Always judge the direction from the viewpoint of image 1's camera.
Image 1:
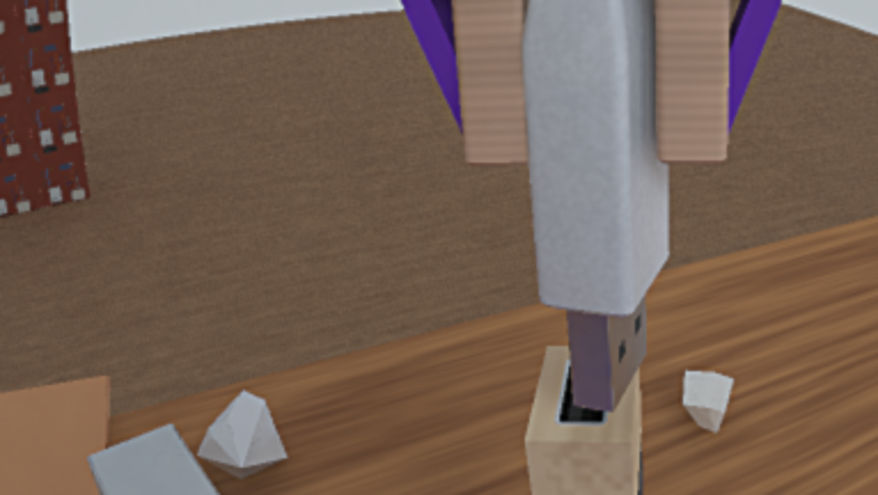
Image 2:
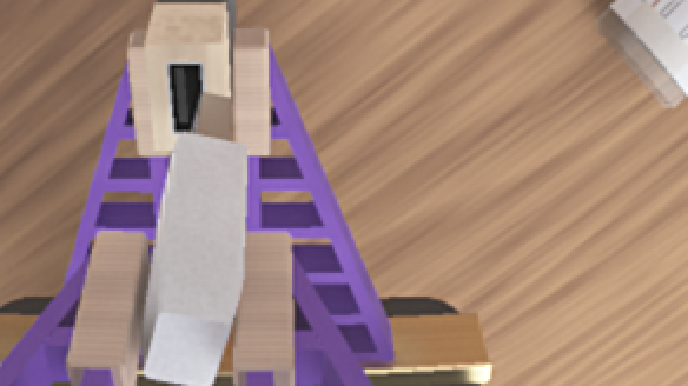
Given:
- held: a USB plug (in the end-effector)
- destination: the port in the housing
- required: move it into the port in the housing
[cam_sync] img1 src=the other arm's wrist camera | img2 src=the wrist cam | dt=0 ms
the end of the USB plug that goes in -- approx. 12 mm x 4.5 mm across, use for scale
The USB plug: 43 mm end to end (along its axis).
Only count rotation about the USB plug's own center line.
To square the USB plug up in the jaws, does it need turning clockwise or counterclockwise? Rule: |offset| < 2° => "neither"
Counterclockwise
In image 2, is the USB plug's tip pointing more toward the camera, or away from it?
Away
